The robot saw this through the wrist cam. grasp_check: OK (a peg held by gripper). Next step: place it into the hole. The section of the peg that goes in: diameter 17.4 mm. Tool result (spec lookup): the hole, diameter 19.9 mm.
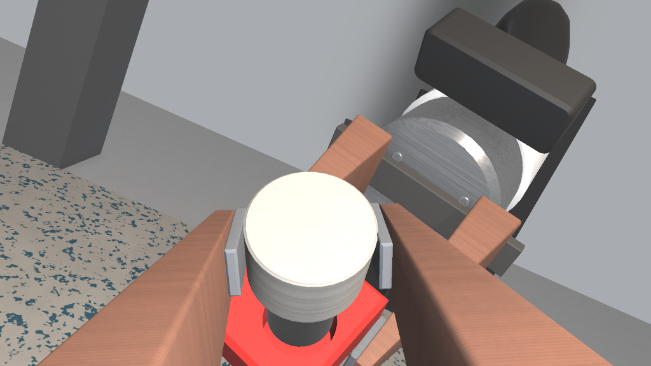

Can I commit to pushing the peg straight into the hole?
Yes. It's lined up and straight, so guide it straight in.
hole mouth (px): (300, 318)
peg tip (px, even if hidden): (299, 316)
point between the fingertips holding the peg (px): (308, 225)
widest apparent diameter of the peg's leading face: 52 px
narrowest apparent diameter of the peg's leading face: 50 px
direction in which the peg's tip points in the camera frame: [-0.10, 0.59, 0.80]
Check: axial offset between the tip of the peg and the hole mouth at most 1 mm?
yes
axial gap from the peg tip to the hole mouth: 1 mm
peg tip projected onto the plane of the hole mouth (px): (299, 317)
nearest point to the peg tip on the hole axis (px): (300, 317)
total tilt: 1°
